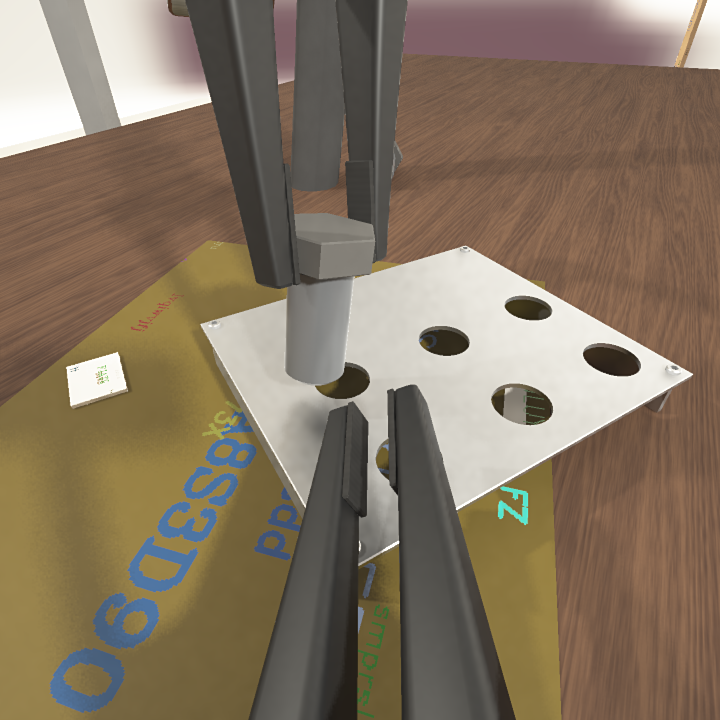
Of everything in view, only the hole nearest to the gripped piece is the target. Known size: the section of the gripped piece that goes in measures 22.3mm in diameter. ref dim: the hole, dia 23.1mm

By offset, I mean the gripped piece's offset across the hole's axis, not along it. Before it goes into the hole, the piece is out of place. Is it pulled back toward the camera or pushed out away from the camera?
Pulled back
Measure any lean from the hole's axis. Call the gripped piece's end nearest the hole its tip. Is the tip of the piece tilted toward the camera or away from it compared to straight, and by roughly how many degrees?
Toward the camera, 7.7°
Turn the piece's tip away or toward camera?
away
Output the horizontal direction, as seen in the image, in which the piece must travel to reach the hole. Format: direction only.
right
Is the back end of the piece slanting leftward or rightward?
It slants rightward.
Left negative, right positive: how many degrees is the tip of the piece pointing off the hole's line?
-7.7°
